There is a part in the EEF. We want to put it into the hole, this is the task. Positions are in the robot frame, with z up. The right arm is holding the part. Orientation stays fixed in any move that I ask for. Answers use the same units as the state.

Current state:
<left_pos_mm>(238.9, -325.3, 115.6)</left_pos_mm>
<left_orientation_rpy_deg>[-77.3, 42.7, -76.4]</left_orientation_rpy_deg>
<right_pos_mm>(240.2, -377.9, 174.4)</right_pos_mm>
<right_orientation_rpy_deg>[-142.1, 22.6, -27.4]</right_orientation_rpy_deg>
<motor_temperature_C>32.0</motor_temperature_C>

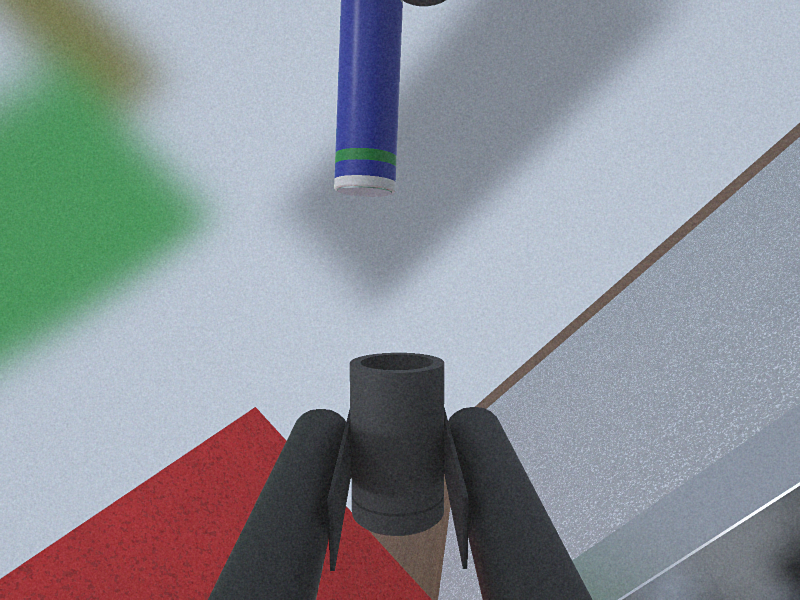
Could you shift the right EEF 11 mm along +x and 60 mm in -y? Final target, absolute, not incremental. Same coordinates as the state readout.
(251.2, -437.9, 174.4)
